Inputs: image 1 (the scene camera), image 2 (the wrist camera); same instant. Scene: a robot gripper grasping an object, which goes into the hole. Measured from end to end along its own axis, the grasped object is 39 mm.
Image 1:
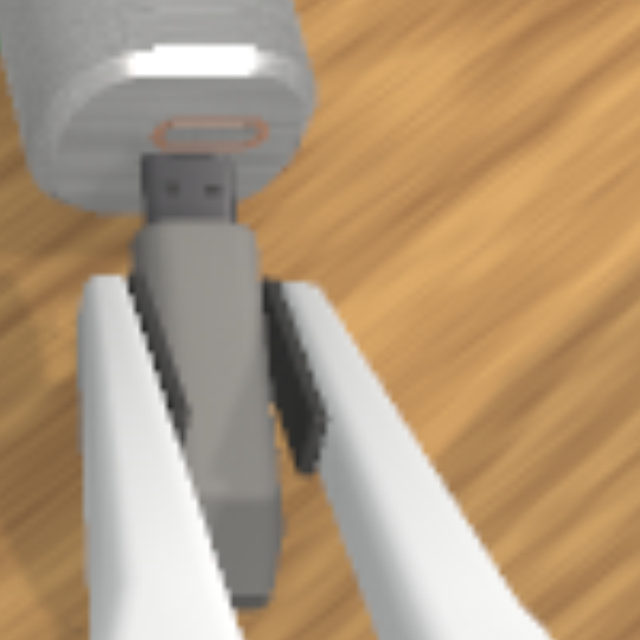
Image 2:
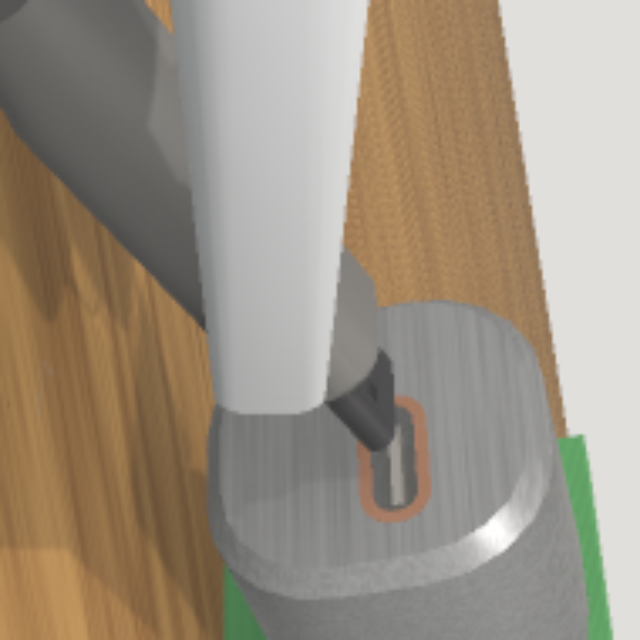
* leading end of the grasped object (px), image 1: (185, 157)
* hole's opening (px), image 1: (210, 133)
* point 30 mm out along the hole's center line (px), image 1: (287, 423)
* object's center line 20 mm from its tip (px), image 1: (205, 380)
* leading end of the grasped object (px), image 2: (380, 405)
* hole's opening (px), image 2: (393, 457)
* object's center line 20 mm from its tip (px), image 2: (214, 217)
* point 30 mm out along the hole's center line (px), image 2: (276, 136)
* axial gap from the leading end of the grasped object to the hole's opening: 2.4 mm
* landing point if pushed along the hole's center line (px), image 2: (387, 425)
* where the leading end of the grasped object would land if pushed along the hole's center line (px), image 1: (179, 135)
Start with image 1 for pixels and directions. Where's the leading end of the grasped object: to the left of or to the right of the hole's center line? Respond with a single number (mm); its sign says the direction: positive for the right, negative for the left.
-2.7
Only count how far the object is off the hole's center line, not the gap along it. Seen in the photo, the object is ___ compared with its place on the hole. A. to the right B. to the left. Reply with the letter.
B
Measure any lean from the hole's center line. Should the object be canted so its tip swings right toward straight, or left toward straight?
Left
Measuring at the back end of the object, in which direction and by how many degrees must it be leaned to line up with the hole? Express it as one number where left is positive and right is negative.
-9°
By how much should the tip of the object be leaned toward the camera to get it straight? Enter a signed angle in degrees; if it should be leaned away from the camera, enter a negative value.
-15°
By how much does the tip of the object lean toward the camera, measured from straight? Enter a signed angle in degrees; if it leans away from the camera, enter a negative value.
15°
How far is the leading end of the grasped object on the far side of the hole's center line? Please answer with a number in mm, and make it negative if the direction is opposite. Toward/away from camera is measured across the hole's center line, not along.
-0.8
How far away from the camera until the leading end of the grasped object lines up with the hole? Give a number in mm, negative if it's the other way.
0.8
